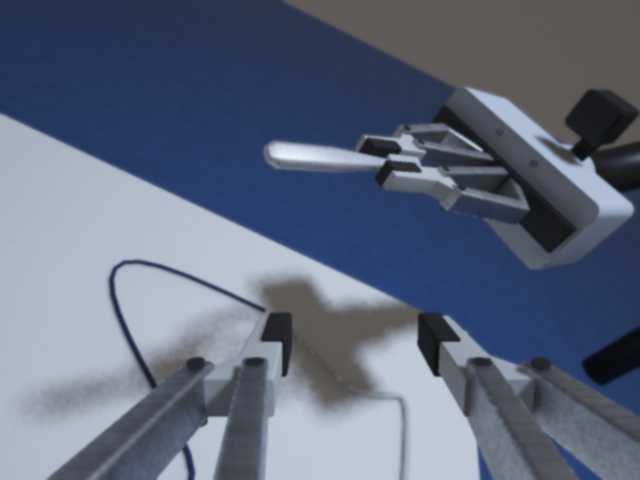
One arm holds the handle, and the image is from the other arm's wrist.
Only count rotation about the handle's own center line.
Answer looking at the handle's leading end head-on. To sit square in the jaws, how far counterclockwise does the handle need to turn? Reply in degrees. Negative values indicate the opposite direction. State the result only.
19
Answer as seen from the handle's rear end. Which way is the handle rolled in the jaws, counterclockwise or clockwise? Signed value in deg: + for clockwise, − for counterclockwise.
-19
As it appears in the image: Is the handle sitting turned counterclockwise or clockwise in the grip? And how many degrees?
19 degrees clockwise
